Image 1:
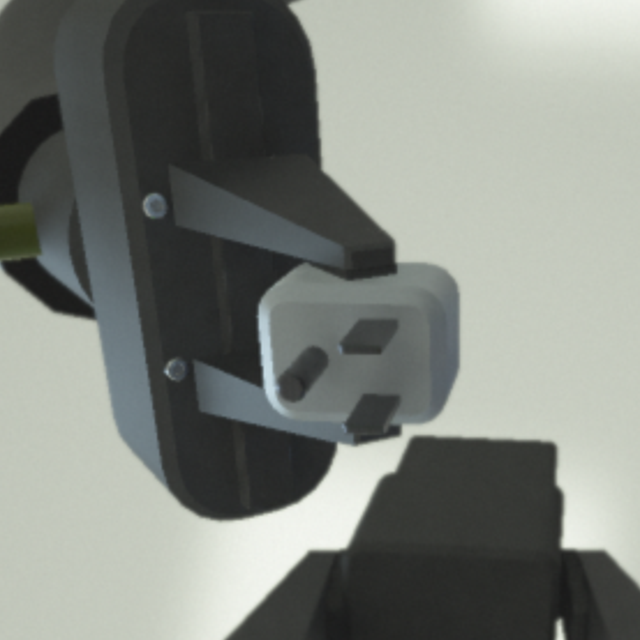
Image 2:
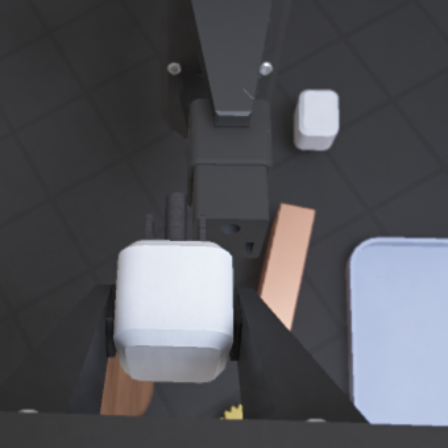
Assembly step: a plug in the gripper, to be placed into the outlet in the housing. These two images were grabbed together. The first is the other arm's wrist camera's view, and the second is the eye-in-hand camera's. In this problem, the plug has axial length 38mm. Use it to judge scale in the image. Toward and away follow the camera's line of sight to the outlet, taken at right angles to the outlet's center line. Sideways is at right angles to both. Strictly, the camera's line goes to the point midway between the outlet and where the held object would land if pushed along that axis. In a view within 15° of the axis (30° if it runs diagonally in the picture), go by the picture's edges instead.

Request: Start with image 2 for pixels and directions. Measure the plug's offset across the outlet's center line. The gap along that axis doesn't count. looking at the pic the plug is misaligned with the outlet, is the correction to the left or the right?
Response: to the right
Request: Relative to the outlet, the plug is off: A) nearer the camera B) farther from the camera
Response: A
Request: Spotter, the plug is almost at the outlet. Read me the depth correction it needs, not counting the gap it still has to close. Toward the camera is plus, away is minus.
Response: -24.8 mm
